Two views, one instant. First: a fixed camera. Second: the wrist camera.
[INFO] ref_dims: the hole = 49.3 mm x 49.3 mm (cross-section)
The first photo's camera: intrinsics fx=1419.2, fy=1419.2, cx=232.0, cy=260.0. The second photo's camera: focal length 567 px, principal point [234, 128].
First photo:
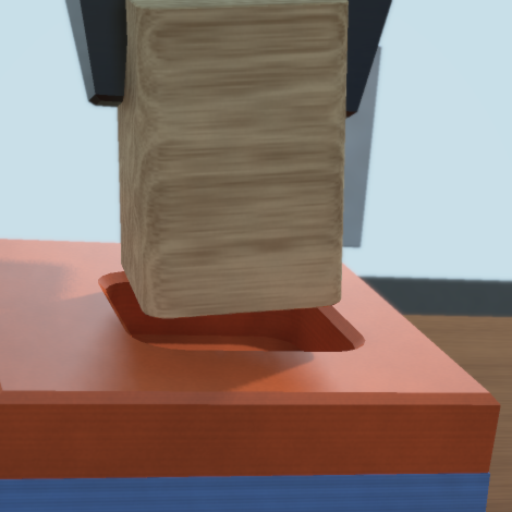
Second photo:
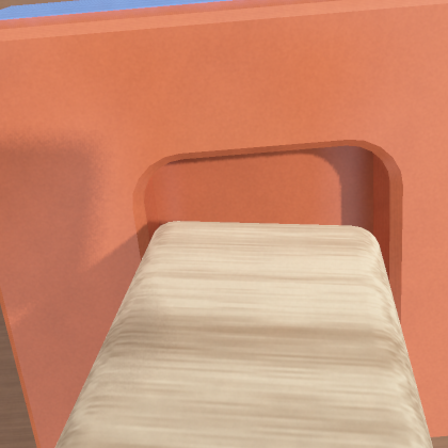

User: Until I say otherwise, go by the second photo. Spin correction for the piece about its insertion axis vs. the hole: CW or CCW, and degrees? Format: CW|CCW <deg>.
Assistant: CCW 3.3

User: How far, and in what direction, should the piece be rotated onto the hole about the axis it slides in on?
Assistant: 3.3 degrees counterclockwise

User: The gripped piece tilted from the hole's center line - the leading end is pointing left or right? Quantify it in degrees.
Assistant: right, 6.8°

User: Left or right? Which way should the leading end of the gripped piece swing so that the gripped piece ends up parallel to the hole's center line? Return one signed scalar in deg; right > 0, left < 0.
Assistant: -6.8

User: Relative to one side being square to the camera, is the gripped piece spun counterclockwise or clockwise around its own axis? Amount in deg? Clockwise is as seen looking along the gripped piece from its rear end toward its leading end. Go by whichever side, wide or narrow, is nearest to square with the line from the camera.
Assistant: counterclockwise, 4.2°

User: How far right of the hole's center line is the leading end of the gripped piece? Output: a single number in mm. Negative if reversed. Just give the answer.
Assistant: -3.0

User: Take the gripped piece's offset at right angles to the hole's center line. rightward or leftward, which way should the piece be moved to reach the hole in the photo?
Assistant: rightward

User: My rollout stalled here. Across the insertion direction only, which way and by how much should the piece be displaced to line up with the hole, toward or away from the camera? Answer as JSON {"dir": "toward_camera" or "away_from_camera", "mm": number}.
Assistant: {"dir": "toward_camera", "mm": 5.8}

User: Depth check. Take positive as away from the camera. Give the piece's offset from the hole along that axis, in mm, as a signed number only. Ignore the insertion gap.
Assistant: +5.8
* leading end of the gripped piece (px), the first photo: [227, 280]
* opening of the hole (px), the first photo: [227, 309]
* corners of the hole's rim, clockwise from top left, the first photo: [100, 272], [297, 278], [367, 349], [143, 346]
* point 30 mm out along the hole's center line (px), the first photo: [242, 179]
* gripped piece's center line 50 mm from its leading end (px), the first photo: [226, 53]
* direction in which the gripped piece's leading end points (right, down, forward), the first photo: [0.00, 0.95, 0.31]
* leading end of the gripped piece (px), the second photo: [263, 319]
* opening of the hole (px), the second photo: [272, 267]
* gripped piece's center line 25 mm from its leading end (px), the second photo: [255, 424]
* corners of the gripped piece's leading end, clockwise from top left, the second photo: [149, 219], [381, 225], [369, 410], [164, 398]
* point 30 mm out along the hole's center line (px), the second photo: [288, 374]
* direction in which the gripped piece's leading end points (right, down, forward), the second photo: [0.10, -0.33, 0.94]
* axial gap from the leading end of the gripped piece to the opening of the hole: 8.6 mm
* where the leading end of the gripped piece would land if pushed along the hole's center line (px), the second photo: [261, 293]
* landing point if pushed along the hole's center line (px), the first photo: [222, 317]

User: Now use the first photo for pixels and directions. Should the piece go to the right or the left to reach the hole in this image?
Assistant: The right

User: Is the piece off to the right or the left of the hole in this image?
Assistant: The left

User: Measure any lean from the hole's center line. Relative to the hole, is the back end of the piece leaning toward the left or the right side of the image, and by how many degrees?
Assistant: Toward the left side, 6.5 degrees

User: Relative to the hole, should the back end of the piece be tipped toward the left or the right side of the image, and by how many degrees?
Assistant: Toward the right side, 6.5 degrees
